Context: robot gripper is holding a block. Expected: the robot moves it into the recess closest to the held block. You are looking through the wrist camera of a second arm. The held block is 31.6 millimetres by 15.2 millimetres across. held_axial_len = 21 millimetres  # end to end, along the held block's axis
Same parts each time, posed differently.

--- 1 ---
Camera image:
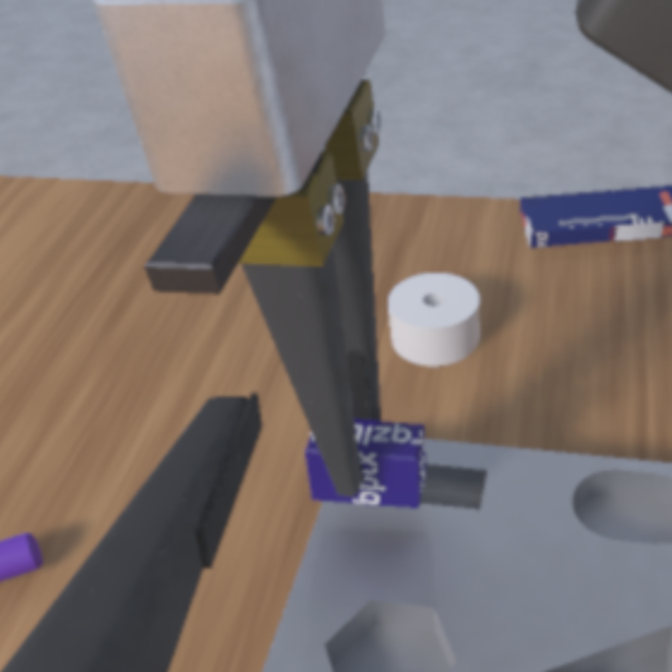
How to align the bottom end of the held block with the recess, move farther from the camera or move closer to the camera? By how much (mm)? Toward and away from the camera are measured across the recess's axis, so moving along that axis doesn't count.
7.3 mm farther
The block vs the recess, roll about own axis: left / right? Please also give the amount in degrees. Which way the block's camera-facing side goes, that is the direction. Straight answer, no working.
3° right
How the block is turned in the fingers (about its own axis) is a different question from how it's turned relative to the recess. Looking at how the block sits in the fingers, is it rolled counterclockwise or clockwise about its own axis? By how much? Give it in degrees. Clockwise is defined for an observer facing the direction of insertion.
3° counterclockwise
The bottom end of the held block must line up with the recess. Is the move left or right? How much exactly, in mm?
18.8 mm right
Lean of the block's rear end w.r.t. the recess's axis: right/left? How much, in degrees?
2° right
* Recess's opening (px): (431, 484)
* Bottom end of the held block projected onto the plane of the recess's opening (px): (372, 508)

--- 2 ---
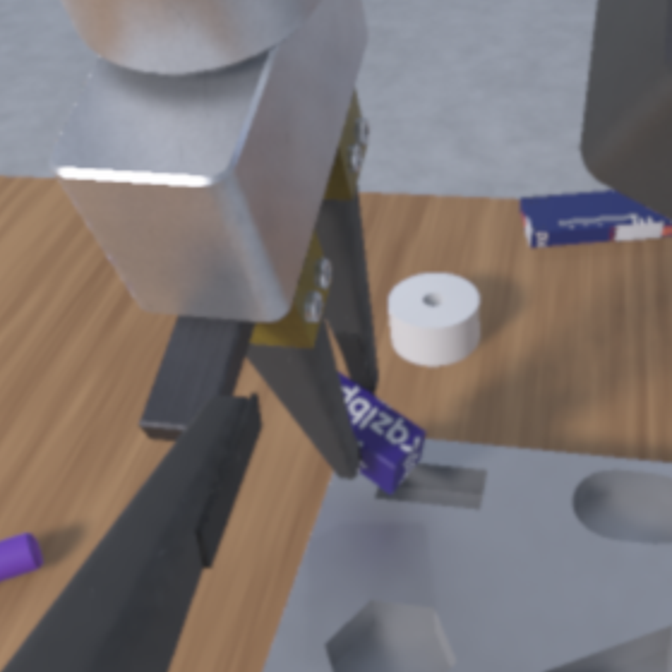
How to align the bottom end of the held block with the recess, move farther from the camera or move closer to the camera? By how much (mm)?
5.6 mm closer
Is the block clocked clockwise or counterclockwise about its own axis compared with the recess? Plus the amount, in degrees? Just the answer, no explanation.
25° clockwise
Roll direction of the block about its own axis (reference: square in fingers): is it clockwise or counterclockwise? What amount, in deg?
26° clockwise
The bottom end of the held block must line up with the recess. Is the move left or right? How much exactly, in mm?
19.5 mm right
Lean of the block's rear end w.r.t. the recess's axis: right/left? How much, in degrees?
6° right
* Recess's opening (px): (431, 484)
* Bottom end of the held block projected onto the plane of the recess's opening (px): (368, 477)

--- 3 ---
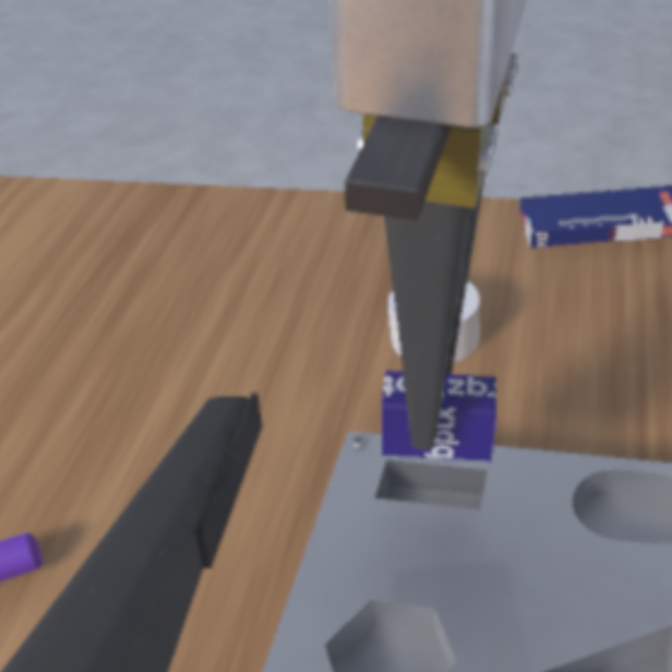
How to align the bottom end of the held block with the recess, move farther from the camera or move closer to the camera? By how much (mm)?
2.8 mm farther
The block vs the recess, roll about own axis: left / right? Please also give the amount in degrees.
8° right
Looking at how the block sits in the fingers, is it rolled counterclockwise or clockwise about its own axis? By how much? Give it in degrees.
8° counterclockwise
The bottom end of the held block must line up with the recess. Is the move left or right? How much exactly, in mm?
2.7 mm left
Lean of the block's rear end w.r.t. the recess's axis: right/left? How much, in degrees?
4° right
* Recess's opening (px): (431, 484)
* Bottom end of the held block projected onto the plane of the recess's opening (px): (441, 490)
